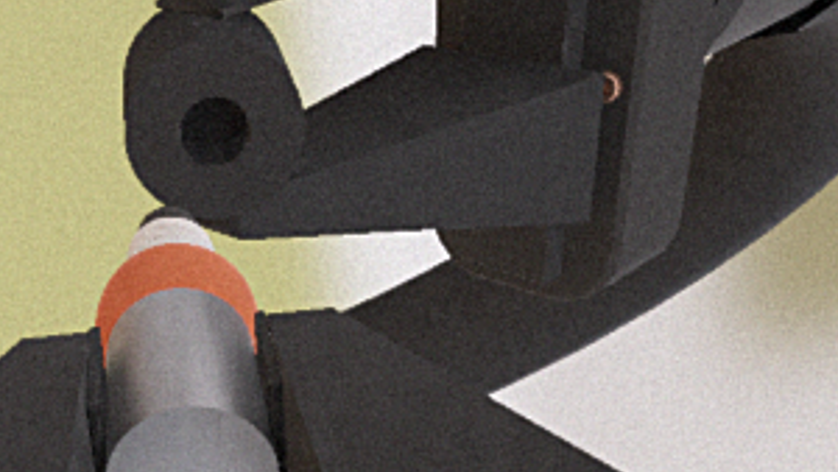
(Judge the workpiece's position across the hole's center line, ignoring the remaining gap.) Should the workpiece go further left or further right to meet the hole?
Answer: right

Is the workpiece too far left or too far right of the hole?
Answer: left

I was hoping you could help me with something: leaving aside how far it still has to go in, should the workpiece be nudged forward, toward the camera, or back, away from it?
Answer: forward
